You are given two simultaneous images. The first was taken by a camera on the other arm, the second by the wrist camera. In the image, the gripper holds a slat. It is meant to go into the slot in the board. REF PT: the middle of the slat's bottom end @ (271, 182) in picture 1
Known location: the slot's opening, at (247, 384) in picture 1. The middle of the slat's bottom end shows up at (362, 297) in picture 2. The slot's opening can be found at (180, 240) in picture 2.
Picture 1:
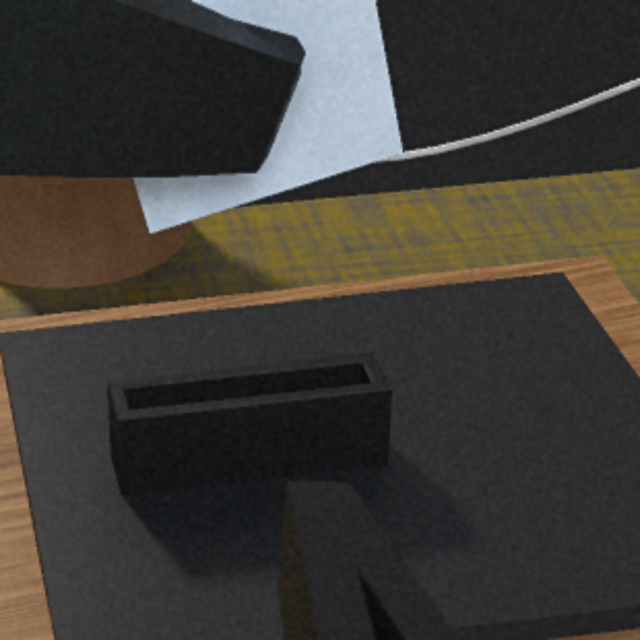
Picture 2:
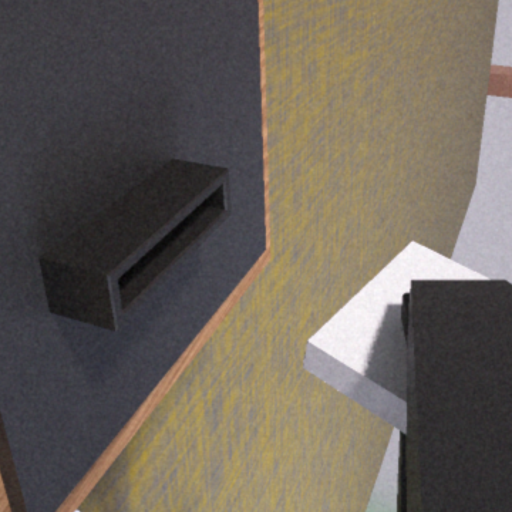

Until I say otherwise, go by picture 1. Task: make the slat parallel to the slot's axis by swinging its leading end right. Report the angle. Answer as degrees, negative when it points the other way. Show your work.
Leading end at (271, 182)
30 mm back along its center line: (233, 28)
If it were straight, that would be at (272, 6)
The difference has a component of 38.9 px left
At about 6.49 px/mm, that's 38.9 / 6.49 = 6.0 mm
Its tail end leans asin(6.0 / 30) = 12° that way, so its leading end points right
So: -12
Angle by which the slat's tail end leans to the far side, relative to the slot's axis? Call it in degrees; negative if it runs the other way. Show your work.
If it were straight, the slat would be seen about 65° from end-on
It's seen about 54° from end-on
Its tail end leans 65 - 54 = 11° to the near side, so its leading end points to the far side
So: -11
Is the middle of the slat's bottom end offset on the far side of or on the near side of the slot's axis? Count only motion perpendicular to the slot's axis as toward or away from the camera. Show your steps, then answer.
Picture 1: leading end at (271, 182), slot at (247, 384)
Picture 2: leading end at (362, 297), slot at (180, 240)
Let g be the gap along the axis, d the offset away from picture 1's camera, and s the offset to the right in picture 1
s ≈ 3.8 mm
In picture 1 it looks 33.2 mm out along the axis: 0.85 g + 0.52 d = 33.2
In picture 2 it looks 3.4 mm across the axis (down is positive): -0.91 d - 0.42 s = 3.4
Solving: g = 42.4 mm, d = -5.5 mm
So: near side
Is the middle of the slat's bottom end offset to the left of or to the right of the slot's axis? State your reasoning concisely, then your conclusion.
Leading end at (271, 182), slot at (247, 384)
Gap along the axis ≈ 42.2 mm
Pushed straight in, it lands at (269, 400)
Its miss has a component of 21.5 px right
Scale that way ≈ 5.63 px/mm
Offset = 21.5 / 5.63 = 3.8 mm
So: right
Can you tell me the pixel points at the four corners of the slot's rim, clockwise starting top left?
(124, 386), (361, 360), (372, 381), (131, 408)
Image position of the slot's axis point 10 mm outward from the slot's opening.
(248, 335)
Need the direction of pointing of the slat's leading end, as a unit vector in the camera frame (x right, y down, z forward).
[0.27, 0.68, 0.68]
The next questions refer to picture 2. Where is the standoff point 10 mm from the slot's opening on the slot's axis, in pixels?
(219, 248)
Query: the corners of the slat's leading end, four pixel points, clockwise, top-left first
(307, 340), (412, 240), (406, 264), (302, 367)
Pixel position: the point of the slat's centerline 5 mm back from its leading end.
(383, 308)
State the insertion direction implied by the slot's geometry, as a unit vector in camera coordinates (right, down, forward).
[-0.93, -0.15, 0.33]
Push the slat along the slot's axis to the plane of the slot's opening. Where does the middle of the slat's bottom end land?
(188, 257)
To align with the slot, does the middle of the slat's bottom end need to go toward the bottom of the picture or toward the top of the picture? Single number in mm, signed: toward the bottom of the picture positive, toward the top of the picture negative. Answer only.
-3.3
